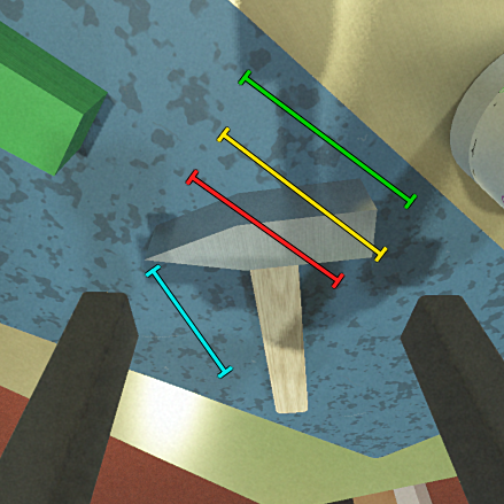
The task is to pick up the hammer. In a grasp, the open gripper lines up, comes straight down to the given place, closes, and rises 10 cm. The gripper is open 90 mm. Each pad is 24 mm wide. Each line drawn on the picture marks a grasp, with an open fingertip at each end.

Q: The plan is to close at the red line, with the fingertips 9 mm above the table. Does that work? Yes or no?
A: Yes
